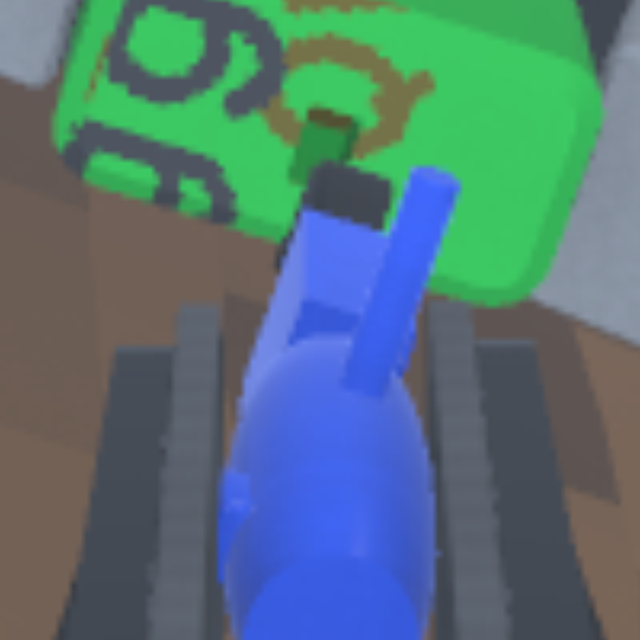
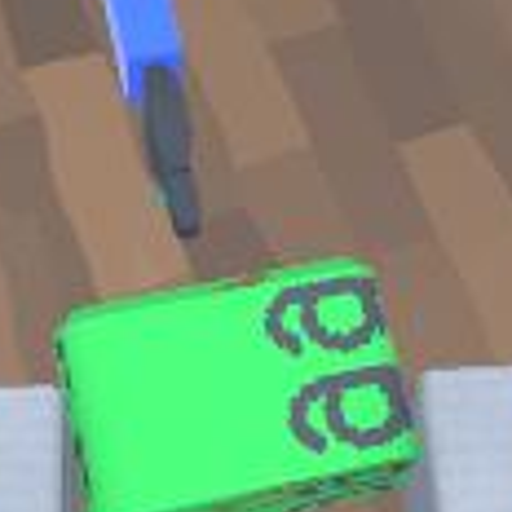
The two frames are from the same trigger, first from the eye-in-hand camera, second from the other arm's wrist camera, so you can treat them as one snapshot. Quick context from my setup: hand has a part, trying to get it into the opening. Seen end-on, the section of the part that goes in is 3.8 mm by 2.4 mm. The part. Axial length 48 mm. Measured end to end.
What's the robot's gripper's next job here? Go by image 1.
It's lined up and straight, so guide it straight in.
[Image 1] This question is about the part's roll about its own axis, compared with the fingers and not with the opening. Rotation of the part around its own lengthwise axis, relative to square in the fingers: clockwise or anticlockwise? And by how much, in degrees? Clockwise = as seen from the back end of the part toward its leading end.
Clockwise, 19°
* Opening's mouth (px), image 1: (324, 150)
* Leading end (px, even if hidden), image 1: (323, 199)
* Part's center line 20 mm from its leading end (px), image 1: (326, 352)
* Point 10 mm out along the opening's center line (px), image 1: (325, 216)
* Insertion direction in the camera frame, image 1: [0.01, -0.24, 0.97]
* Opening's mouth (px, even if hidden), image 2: (207, 308)
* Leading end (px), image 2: (189, 232)
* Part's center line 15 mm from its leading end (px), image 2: (154, 81)
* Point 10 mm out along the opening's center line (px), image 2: (182, 201)
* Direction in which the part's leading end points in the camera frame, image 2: [0.24, 0.89, -0.40]
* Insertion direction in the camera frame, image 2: [0.24, 0.89, -0.40]
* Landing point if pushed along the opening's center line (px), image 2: (207, 309)
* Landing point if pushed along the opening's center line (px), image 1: (322, 153)
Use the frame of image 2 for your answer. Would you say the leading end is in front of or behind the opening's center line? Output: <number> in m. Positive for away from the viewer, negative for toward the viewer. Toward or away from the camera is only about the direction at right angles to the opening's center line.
0.000
